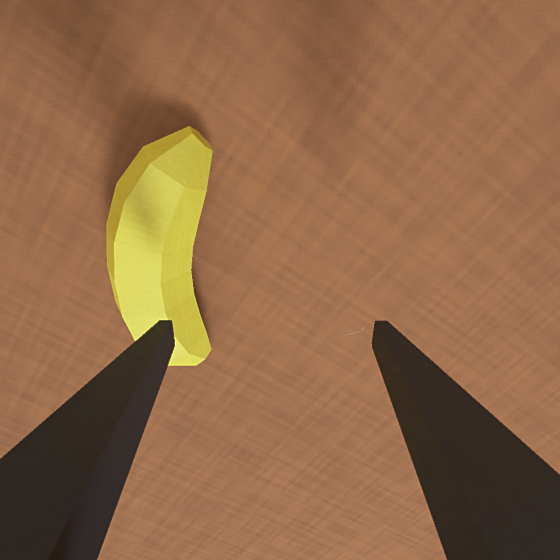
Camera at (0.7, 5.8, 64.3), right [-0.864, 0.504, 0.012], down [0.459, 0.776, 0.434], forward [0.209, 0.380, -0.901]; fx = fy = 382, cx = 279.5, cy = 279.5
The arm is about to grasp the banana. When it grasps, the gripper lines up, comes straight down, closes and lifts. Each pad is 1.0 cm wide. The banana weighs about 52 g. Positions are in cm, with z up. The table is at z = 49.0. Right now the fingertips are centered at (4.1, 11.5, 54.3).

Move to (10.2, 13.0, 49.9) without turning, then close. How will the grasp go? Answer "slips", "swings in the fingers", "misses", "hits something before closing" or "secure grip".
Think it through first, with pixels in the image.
Open fingertips: (110, 359) and (244, 359)
Their height above the table: 0.9 cm
Way in: clear.
The fingers overlap it by 1.0 cm from their tips.
They meet a corner or a slope.
That's too steep for friction to hold.
Answer: slips
